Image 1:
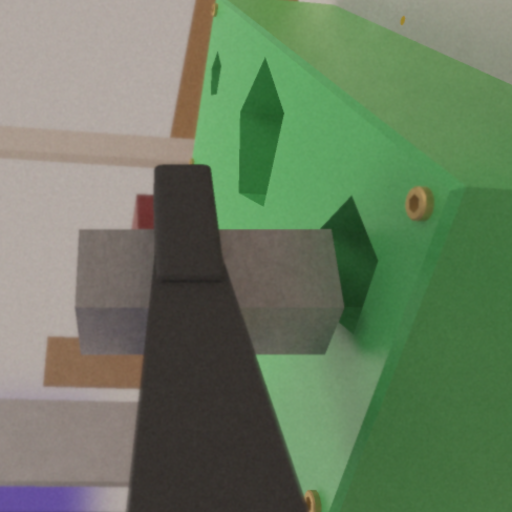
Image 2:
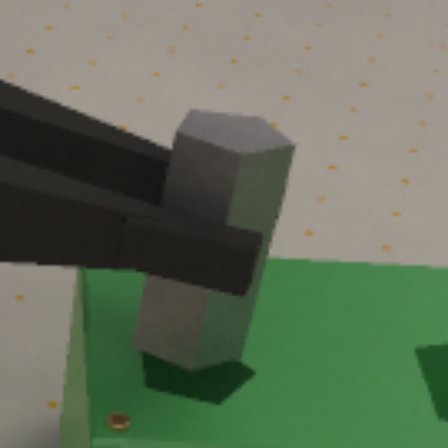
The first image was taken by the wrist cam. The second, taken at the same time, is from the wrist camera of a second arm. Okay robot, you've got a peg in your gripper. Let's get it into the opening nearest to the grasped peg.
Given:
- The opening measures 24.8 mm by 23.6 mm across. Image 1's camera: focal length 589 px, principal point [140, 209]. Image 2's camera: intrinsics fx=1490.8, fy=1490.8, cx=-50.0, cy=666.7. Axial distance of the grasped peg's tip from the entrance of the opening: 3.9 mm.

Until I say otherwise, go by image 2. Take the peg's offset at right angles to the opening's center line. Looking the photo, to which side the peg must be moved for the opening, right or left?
Right

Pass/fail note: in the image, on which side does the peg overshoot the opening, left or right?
Left

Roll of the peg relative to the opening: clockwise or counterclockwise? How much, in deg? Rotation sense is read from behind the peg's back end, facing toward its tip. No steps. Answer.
Clockwise, 17°

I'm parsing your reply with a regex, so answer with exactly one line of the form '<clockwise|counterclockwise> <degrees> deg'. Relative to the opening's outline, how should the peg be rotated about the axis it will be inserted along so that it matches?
counterclockwise 17 deg

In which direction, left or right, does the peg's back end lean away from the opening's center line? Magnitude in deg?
Right, 3°

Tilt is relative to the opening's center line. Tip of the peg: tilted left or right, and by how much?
Left by 3°

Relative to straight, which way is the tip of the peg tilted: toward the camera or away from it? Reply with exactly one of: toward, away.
toward

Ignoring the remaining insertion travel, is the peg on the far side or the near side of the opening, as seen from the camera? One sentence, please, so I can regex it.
It is on the far side.

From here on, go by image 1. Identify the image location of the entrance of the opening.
[342, 264]

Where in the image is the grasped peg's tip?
[321, 287]

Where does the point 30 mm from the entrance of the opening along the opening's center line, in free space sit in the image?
[182, 256]

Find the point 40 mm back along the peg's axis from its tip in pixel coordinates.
[103, 287]

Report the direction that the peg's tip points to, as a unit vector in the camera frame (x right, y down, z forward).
[1.00, 0.00, 0.00]

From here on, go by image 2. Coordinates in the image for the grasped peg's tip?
[184, 343]

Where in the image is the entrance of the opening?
[194, 369]

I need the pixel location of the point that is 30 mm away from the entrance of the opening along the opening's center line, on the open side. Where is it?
[218, 237]

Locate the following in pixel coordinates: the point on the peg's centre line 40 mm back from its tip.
[228, 152]

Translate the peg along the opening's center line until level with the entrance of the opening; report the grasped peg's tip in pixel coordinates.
[181, 359]

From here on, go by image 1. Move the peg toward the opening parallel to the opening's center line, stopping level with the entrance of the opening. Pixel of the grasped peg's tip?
[341, 288]
